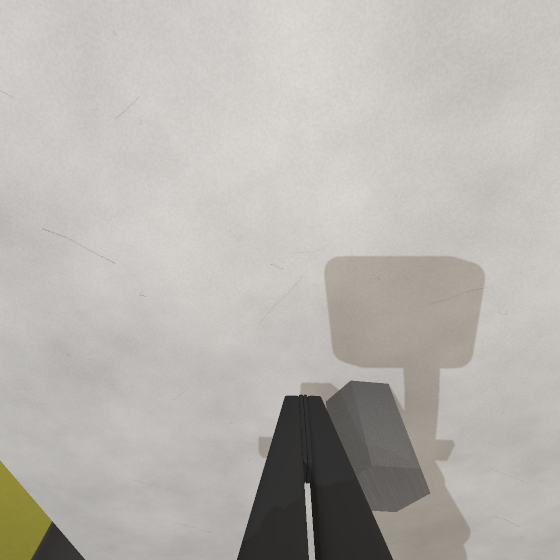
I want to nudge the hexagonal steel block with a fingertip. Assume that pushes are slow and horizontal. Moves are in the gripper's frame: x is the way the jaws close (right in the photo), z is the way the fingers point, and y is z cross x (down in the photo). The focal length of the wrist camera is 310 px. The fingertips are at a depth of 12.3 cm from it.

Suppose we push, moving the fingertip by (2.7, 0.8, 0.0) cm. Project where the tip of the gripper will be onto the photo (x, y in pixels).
(367, 419)

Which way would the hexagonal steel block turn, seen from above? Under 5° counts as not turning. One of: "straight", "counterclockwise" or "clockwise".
clockwise

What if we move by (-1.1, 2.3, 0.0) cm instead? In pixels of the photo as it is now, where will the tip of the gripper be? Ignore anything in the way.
(273, 440)

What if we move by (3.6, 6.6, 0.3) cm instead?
(366, 488)

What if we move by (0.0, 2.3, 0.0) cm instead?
(299, 441)

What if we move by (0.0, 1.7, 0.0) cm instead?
(300, 432)

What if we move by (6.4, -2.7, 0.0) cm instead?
(485, 358)

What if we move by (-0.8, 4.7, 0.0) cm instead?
(279, 471)

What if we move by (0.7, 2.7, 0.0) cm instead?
(314, 447)
